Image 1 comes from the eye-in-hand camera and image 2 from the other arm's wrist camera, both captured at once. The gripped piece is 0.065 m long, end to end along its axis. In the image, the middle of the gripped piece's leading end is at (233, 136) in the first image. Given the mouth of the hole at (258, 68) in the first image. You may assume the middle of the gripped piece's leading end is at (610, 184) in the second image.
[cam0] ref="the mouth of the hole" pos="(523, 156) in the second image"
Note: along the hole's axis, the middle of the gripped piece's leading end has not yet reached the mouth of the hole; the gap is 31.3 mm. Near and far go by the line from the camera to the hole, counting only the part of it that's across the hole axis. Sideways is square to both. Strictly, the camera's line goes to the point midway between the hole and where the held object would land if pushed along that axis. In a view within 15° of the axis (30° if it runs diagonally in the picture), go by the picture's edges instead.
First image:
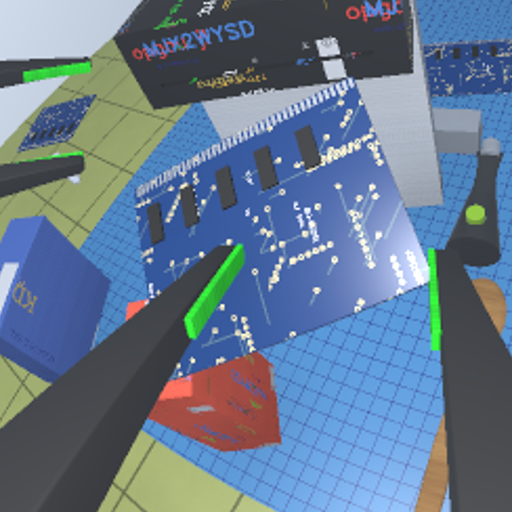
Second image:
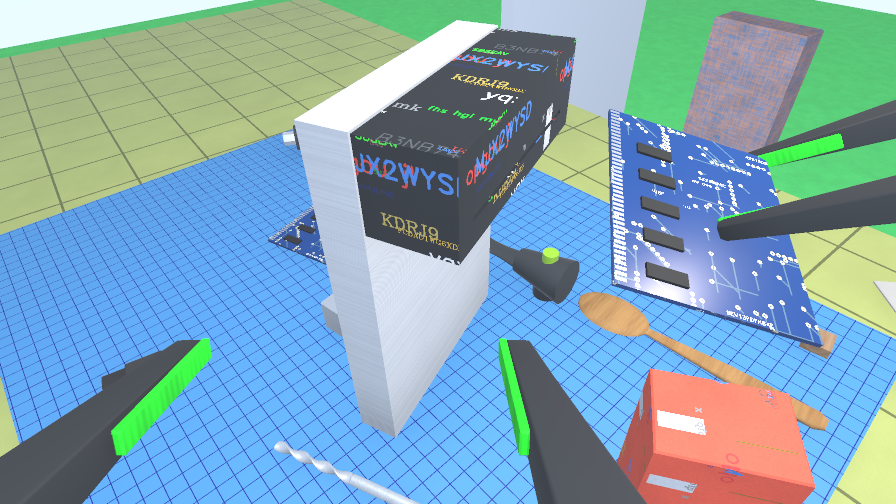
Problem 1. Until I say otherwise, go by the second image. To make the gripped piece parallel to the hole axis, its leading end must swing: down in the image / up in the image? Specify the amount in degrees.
5 deg down
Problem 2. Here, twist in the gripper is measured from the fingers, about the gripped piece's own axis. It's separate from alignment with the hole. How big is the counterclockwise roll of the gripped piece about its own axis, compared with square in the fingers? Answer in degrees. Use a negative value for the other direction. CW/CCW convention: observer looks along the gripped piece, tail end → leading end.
13
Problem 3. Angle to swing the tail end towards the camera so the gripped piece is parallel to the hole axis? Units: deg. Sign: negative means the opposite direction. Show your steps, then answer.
If it were straight, the gripped piece would be seen about 83° from end-on
It's seen about 108° from end-on
Its tail end leans 108 - 83 = 25° away from the camera, so its leading end points towards the camera
Answer: 25
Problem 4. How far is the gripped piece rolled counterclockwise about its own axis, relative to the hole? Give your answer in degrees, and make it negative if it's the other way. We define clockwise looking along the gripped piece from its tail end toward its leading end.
8
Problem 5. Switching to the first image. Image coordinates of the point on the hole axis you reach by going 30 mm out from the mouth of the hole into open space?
(236, 127)
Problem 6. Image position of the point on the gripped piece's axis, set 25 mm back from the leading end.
(249, 206)
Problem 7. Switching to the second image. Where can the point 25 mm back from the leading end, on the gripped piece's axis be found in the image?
(680, 205)
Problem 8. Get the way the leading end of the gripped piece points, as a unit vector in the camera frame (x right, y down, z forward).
[-0.96, -0.28, -0.06]
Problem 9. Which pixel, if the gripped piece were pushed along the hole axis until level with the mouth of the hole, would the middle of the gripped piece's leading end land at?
(521, 164)
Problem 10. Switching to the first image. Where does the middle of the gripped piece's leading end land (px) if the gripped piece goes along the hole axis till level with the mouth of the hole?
(256, 74)
